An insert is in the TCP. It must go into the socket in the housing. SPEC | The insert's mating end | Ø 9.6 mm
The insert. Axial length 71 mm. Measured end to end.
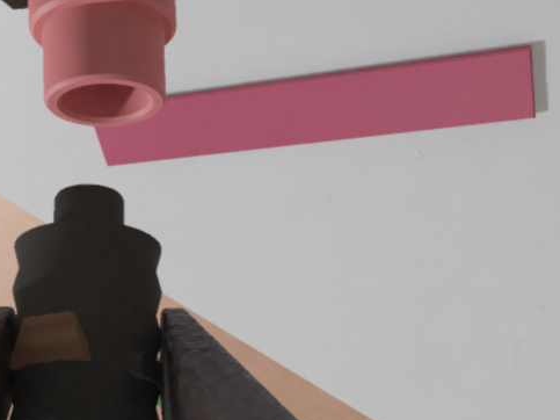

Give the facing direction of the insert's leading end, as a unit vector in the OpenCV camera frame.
[-0.01, -0.96, 0.29]
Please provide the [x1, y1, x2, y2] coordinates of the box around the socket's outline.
[61, 85, 149, 121]
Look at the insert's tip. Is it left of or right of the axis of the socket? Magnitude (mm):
Left, 2.3 mm
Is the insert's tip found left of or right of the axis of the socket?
Left
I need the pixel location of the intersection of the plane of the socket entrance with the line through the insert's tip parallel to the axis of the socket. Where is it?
(89, 178)
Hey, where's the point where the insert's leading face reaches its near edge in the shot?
(89, 183)
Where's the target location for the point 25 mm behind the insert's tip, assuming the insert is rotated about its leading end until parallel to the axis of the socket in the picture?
(94, 381)
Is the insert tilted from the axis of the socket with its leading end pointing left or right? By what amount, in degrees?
Right, 2.4°
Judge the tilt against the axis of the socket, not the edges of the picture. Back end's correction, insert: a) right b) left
a
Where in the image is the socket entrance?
(105, 104)
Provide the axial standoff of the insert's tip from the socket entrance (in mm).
2.8 mm
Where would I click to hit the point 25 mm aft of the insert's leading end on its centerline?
(85, 376)
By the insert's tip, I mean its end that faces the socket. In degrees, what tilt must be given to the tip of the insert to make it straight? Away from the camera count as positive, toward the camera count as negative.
-6.8°
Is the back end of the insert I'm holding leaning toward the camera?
Yes.
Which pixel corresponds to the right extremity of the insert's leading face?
(122, 199)
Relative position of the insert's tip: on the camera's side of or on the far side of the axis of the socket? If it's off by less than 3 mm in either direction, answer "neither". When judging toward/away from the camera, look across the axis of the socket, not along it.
Far side
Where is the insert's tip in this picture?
(89, 198)
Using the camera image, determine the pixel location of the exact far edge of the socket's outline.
(105, 121)
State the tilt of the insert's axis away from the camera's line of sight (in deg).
64.9°
